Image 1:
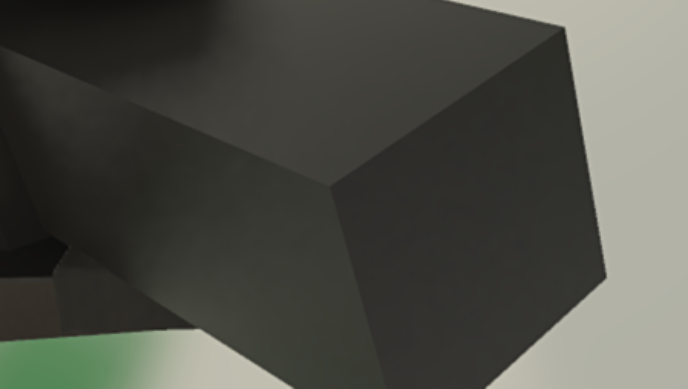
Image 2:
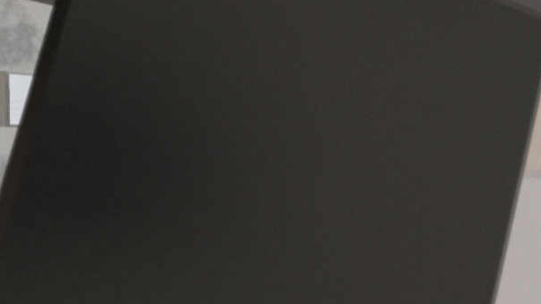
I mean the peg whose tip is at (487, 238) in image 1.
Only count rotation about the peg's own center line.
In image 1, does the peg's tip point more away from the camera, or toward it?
Toward
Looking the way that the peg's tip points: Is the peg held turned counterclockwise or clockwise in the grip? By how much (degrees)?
14° clockwise
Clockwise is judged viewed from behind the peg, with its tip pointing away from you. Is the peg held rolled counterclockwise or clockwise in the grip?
Clockwise
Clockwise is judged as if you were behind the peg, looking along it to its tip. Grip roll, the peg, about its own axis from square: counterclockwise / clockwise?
Clockwise
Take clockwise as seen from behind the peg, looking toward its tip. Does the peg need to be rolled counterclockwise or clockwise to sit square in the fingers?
Counterclockwise
